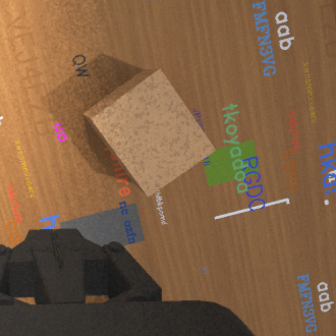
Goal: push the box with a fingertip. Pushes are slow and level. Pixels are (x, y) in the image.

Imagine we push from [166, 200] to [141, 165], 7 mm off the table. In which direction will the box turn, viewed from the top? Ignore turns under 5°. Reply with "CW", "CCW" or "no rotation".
CW
